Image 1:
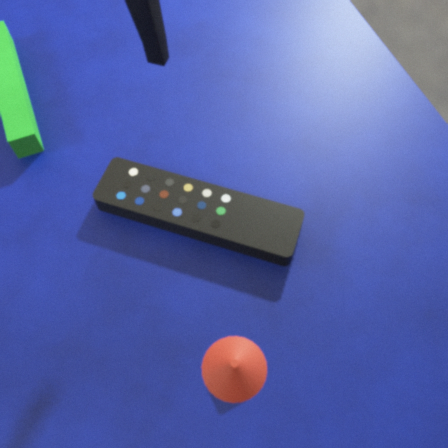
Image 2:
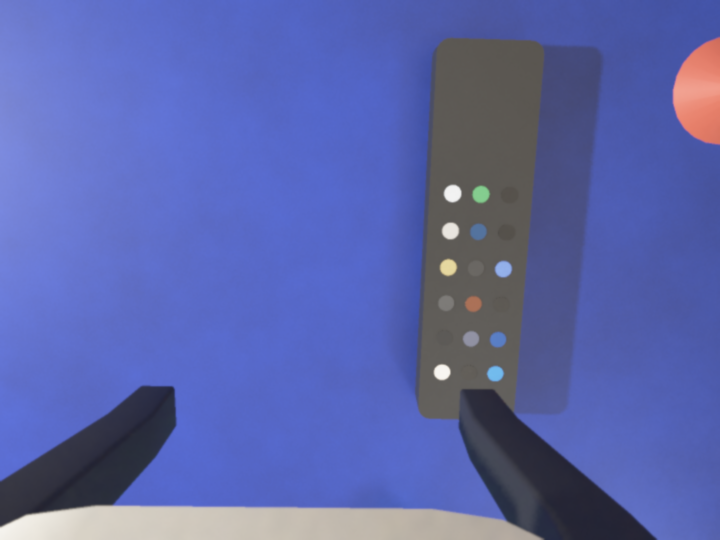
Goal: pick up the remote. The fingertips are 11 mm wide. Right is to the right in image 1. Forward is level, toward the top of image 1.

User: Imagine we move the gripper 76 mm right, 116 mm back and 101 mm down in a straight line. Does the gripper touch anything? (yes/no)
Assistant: no
